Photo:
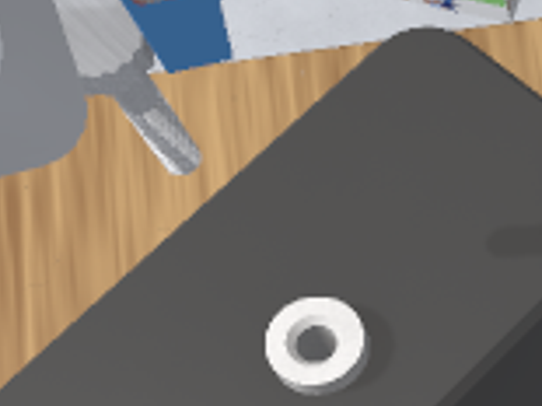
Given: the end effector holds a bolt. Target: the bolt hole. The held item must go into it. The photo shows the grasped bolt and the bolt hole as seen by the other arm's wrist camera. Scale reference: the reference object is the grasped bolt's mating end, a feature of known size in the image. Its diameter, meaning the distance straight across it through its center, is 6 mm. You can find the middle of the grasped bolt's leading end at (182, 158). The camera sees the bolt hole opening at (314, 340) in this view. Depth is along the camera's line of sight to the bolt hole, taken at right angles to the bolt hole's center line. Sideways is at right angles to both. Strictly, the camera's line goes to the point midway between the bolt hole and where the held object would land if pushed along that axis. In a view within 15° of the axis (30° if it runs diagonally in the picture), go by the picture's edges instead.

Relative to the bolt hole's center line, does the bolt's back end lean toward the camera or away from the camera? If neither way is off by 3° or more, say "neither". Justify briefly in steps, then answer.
Tip at (182, 158)
30 mm back along its center line: (113, 60)
If it were straight, that would be at (105, 36)
The difference has a component of 23.4 px toward the camera
At about 6.25 px/mm, that's 23.4 / 6.25 = 3.7 mm
Its back end leans asin(3.7 / 30) = 7° that way, so its tip points away from the camera
=> toward
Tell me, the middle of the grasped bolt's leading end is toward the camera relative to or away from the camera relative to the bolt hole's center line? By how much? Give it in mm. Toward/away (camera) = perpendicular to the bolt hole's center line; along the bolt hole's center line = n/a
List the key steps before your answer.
Tip at (182, 158), bolt hole at (314, 340)
Gap along the axis ≈ 33.4 mm
Pushed straight in, it lands at (249, 265)
Its miss has a component of 96.7 px away from the camera
Scale that way ≈ 5.21 px/mm
Offset = 96.7 / 5.21 = 18.6 mm
=> 18.6 mm away
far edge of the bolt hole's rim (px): (304, 324)
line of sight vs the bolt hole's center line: 30°
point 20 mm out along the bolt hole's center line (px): (280, 283)
